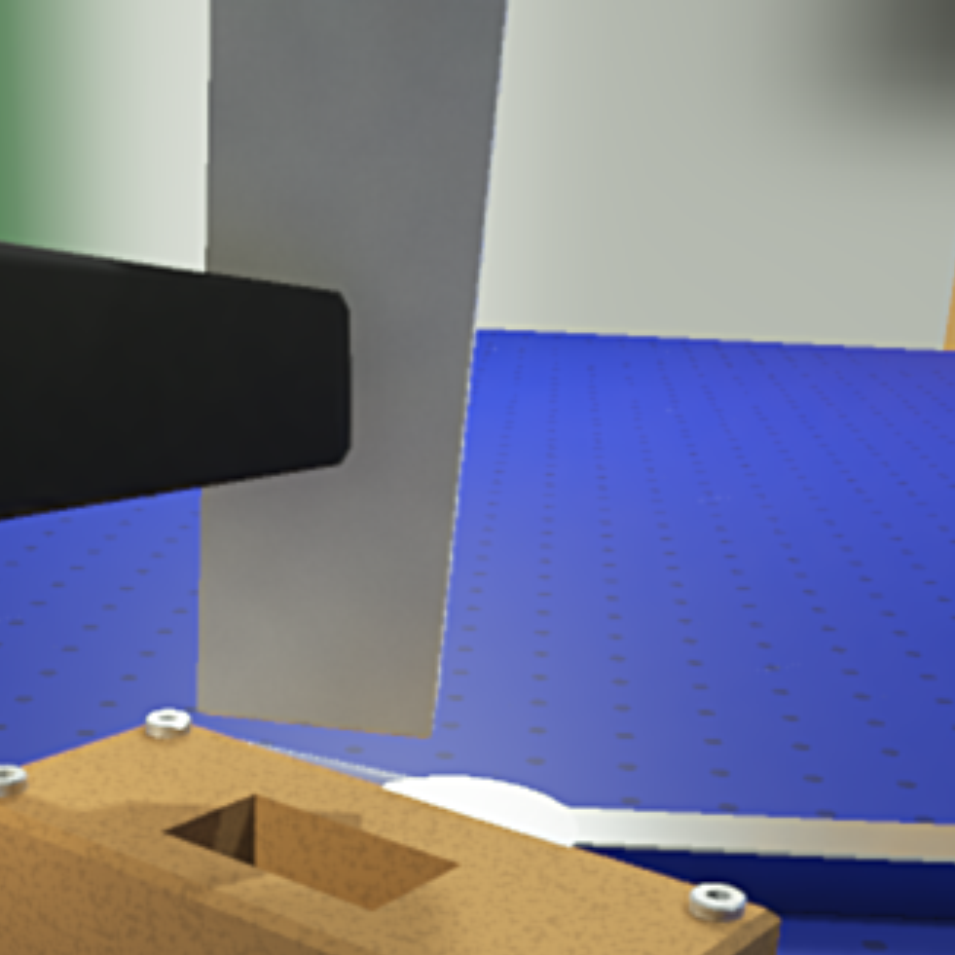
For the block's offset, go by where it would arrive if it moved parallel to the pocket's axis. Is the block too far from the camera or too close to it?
Too far from the camera, by 10.2 mm.

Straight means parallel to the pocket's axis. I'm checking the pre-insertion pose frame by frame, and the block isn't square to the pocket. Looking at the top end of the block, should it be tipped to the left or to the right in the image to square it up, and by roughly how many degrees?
To the left, about 2°

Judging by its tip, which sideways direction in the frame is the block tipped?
Left

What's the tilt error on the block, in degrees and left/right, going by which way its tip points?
2° left

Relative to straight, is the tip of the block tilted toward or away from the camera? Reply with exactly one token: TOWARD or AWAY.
AWAY

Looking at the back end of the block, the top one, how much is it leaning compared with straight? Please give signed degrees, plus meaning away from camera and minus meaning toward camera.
-9°

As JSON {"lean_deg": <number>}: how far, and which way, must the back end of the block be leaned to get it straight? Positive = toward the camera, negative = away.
{"lean_deg": -9}

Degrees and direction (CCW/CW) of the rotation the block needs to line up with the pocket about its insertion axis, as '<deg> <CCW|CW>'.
34 CW

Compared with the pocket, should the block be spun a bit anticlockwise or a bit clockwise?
clockwise

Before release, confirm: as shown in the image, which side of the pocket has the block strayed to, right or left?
Right

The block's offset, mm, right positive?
1.1 mm
